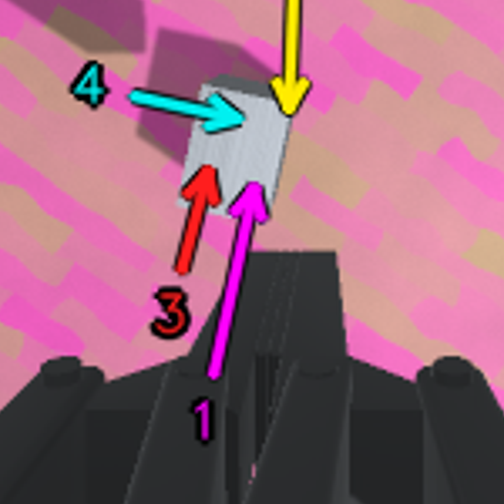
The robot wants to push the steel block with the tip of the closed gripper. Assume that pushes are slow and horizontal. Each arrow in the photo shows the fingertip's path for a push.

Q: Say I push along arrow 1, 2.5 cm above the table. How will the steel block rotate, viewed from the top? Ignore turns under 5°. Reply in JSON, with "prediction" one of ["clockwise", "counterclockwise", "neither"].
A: {"prediction": "counterclockwise"}
